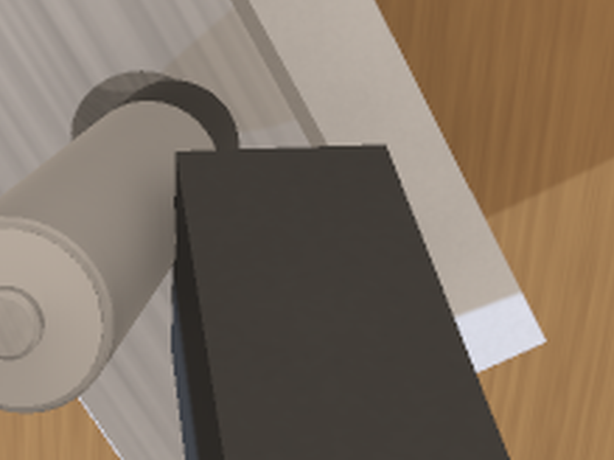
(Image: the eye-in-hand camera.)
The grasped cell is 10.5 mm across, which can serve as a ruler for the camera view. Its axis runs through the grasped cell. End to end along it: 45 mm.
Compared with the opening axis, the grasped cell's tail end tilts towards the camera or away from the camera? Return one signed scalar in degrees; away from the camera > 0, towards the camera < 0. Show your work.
Tip at [175, 142]
30 mm back along its center line: [81, 243]
If it were straight, that would be at [219, 354]
The difference has a component of 114.7 px towards the camera
At about 14.06 px/mm, that's 114.7 / 14.06 = 8.2 mm
Its tail end leans asin(8.2 / 30) = 16° that way, so its tip points away from the camera
Final answer: -16
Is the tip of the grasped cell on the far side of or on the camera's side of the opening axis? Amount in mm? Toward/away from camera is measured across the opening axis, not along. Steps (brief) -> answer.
Tip at [175, 142], opening at [139, 134]
Gap along the axis ≈ 3.8 mm
Pushed straight in, it lands at [171, 123]
Its miss has a component of 4.9 px towards the camera
Scale that way ≈ 10.79 px/mm
Offset = 4.9 / 10.79 = 0.5 mm
Final answer: camera's side, 0.5 mm
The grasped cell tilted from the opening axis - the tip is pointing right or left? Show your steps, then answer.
Tip at [175, 142]
30 mm back along its center line: [81, 243]
If it were straight, that would be at [219, 354]
The difference has a component of 115.5 px left
At about 16.49 px/mm, that's 115.5 / 16.49 = 7.0 mm
Its tail end leans asin(7.0 / 30) = 13° that way, so its tip points right
Final answer: right
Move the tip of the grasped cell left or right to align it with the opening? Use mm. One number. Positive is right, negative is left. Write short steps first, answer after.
Tip at [175, 142], opening at [139, 134]
Gap along the axis ≈ 3.8 mm
Pushed straight in, it lands at [171, 123]
Its miss has a component of 33.6 px right
Scale that way ≈ 11.97 px/mm
Offset = 33.6 / 11.97 = 2.8 mm
Final answer: -2.8
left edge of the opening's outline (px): [72, 146]
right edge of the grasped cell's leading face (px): [236, 134]
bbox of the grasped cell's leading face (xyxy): [115, 81, 237, 203]
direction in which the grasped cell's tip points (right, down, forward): [0.28, -0.19, 0.94]
